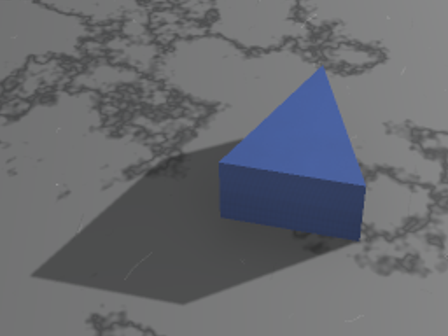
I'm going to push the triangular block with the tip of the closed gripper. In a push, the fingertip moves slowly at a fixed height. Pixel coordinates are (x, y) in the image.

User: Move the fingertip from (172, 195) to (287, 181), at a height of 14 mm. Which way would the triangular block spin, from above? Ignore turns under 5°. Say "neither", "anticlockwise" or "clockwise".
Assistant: anticlockwise
